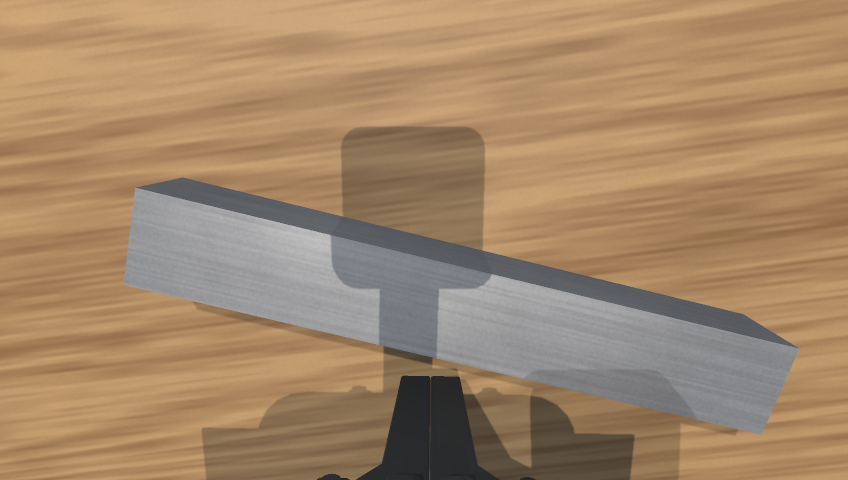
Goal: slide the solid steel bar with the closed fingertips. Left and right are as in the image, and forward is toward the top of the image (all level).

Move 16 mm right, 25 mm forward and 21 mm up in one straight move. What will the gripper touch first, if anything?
The solid steel bar

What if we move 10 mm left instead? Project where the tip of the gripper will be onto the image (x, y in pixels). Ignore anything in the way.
(397, 402)

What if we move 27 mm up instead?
(429, 459)
